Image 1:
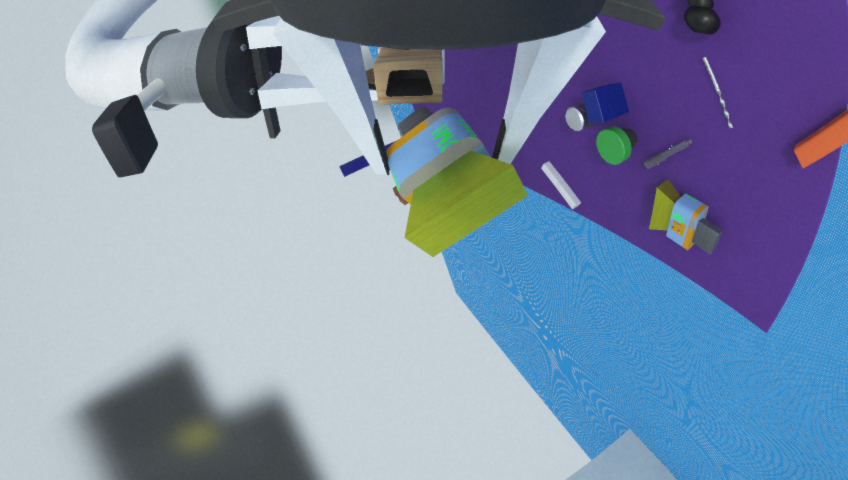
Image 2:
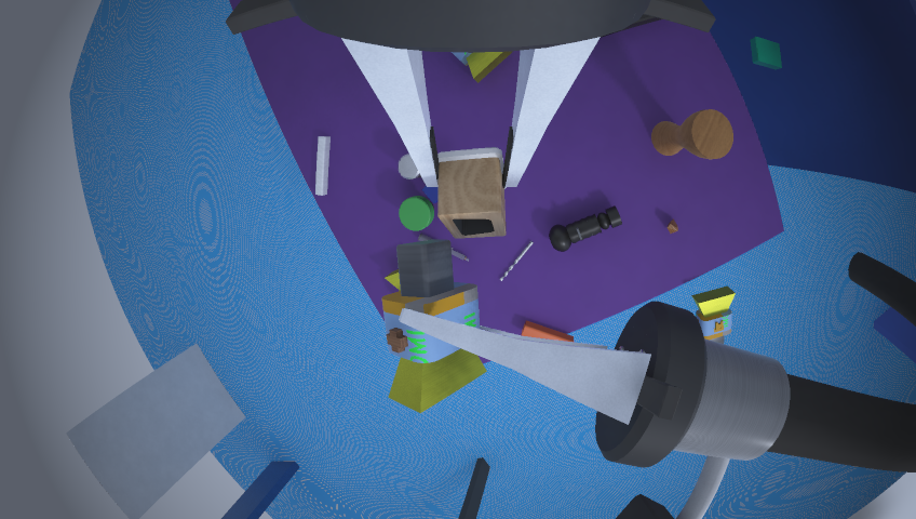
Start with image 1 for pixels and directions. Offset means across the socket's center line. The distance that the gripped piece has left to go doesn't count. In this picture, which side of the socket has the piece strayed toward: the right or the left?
It has strayed toward the right.
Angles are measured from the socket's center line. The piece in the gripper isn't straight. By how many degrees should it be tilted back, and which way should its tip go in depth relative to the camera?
4°, tip toward the camera
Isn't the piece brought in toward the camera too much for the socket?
No
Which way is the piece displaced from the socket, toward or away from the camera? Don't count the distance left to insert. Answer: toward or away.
away
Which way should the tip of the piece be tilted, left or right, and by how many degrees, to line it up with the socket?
Right, 20 degrees
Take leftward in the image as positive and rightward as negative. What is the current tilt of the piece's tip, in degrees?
20°
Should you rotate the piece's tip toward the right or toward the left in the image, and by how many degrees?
Toward the right, 20°
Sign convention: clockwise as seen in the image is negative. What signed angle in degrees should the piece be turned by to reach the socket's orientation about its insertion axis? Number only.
-30
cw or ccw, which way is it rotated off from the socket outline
ccw
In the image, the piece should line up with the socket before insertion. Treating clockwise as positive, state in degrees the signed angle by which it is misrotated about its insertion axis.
-30°
